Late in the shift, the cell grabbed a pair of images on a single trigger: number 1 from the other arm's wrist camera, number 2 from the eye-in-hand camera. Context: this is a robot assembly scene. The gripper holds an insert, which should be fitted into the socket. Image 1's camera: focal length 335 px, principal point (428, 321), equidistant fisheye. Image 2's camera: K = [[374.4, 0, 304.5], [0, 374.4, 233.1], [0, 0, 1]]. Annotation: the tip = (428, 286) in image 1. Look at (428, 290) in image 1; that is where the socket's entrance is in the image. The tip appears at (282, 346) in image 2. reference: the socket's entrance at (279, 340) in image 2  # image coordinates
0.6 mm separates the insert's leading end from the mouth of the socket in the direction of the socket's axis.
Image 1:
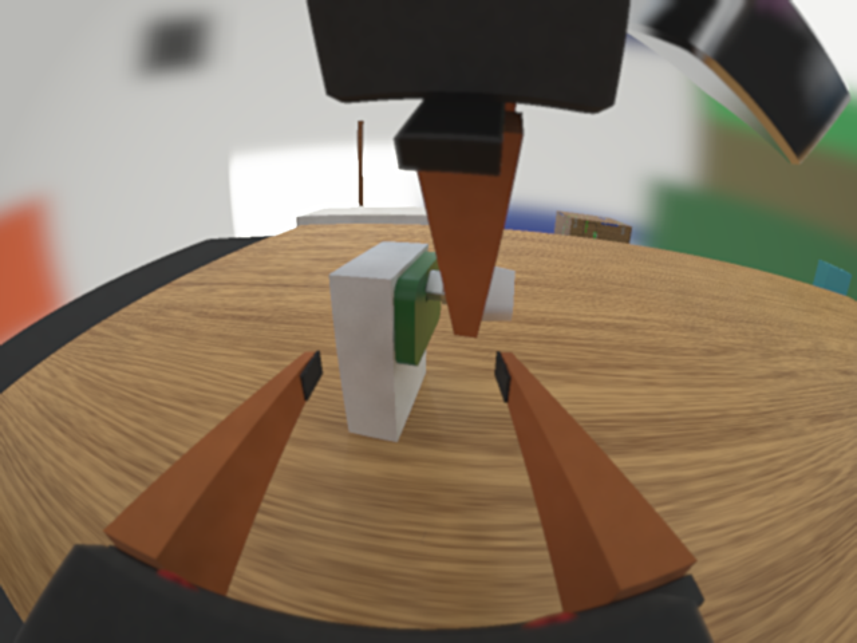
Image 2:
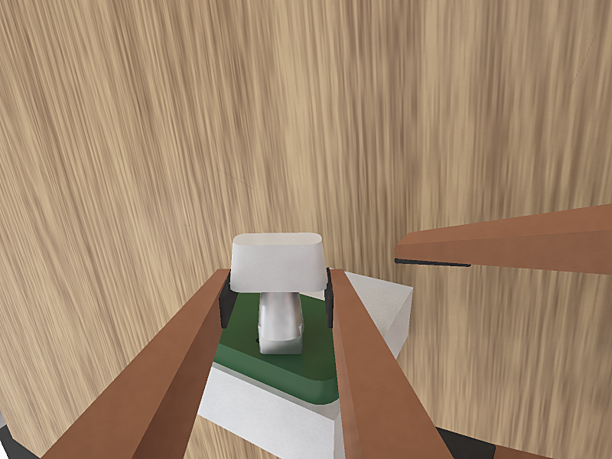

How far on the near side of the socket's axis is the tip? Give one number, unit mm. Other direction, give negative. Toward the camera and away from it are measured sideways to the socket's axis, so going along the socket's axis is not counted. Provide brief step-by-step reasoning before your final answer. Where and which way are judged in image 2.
Image 2: tip at (282, 346), socket at (279, 340)
Image 1: tip at (428, 286), socket at (428, 290)
Let g be the gap along the axis, d the offset away from image 2's camera, and s the offset to the right in image 2
s ≈ 0.7 mm
In image 2 it looks -1.7 mm out along the axis: 0.8 g + 0.6 d = -1.7
In image 1 it looks -0.1 mm out along the axis: 0.98 g + 0.16 d - 0.11 s = -0.1
Solving: g = 0.6 mm, d = -3.6 mm
Answer: 3.6
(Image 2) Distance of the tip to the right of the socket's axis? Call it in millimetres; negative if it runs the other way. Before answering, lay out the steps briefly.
Tip at (282, 346), socket at (279, 340)
Gap along the axis ≈ 0.6 mm
Pushed straight in, it lands at (282, 347)
Its miss has a component of 2.4 px right
Scale that way ≈ 3.45 px/mm
Offset = 2.4 / 3.45 = 0.7 mm
Answer: 0.7
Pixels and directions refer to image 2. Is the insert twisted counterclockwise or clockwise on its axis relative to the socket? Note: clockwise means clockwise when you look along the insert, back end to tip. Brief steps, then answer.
Across its tip, its midline runs from (262, 346) to (301, 346)
Matched to the socket, that would run from (265, 340) to (298, 352)
So it's rolled about 29° counterclockwise
Answer: Counterclockwise
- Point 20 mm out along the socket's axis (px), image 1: (477, 295)
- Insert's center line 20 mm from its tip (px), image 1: (479, 291)
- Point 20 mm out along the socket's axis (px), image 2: (276, 280)
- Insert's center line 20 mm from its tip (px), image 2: (279, 284)
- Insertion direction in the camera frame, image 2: [0.01, 0.93, 0.37]
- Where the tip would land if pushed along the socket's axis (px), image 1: (427, 286)
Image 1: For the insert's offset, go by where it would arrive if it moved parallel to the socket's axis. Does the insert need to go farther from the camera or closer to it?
Farther from the camera, by 3.2 mm.
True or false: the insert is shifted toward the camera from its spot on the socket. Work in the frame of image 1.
True
